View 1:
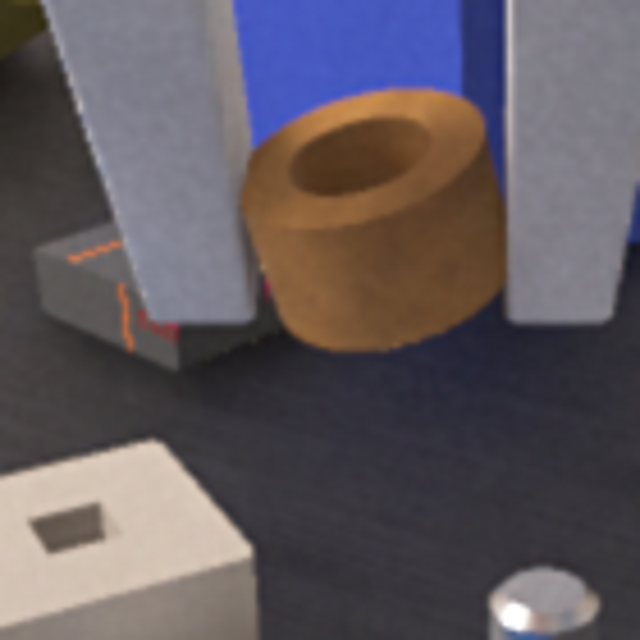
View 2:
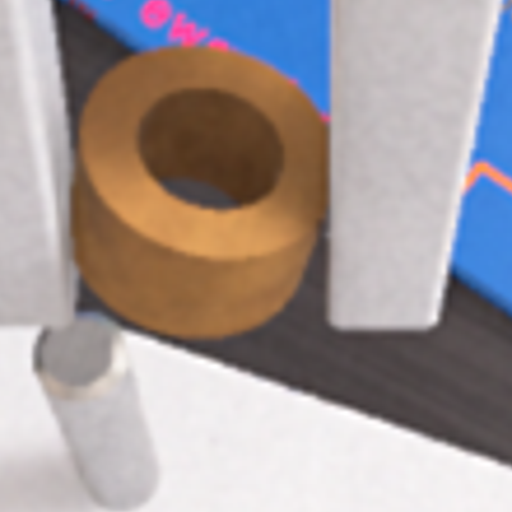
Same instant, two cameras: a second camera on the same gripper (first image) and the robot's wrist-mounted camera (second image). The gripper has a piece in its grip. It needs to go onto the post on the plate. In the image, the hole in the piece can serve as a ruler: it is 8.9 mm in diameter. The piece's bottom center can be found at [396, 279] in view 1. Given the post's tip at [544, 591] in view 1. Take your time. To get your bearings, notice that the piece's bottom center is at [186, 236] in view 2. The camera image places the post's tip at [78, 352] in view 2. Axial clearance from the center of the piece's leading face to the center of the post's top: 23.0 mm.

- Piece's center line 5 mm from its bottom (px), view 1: [376, 211]
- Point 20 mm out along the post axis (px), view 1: [551, 328]
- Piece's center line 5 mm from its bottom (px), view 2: [199, 188]
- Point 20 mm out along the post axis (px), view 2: [39, 243]
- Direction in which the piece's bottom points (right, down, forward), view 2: [-0.22, 0.41, 0.89]
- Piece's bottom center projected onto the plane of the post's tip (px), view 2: [205, 362]
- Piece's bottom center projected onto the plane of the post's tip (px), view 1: [404, 584]

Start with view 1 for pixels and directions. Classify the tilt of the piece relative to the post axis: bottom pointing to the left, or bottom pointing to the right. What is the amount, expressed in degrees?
13° right

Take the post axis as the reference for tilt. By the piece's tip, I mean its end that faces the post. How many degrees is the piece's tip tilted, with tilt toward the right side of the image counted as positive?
13°

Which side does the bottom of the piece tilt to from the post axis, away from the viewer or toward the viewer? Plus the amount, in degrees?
11° away

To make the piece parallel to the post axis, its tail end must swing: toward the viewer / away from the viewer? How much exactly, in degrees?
11° away

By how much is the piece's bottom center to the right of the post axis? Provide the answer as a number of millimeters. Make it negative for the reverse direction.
-9.9

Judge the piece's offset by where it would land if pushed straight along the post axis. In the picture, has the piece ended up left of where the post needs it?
Yes

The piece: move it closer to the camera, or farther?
Closer
